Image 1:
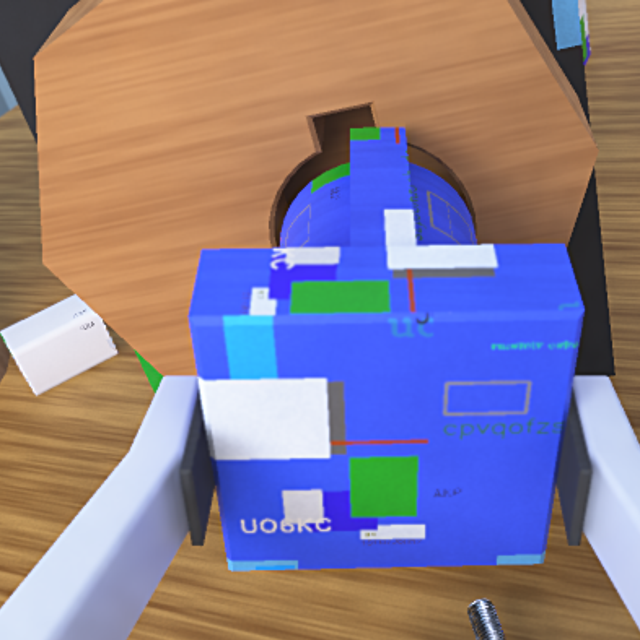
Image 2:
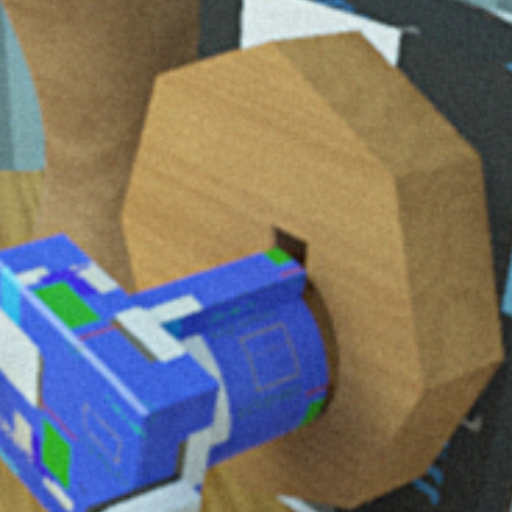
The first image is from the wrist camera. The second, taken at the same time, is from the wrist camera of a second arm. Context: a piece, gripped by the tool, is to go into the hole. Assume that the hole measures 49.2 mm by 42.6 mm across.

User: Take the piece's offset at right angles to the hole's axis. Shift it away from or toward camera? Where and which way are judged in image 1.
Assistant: Toward

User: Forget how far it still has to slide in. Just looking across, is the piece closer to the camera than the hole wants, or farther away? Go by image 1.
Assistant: farther away

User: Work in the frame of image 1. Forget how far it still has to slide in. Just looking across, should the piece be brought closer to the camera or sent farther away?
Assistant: closer

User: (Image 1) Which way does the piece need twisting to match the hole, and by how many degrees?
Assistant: Counterclockwise, 13°

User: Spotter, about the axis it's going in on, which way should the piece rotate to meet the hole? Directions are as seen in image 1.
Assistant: Counterclockwise

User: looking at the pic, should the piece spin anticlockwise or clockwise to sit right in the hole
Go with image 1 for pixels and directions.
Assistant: anticlockwise

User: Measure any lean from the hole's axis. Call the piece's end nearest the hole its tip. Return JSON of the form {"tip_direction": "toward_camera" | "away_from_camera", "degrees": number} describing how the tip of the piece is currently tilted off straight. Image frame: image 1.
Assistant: {"tip_direction": "toward_camera", "degrees": 2}

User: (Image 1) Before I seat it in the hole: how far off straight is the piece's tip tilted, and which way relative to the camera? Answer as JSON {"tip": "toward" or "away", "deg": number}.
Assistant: {"tip": "toward", "deg": 2}

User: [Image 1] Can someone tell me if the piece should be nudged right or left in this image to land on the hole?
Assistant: It should be nudged left.

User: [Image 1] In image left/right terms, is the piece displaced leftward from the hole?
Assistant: No
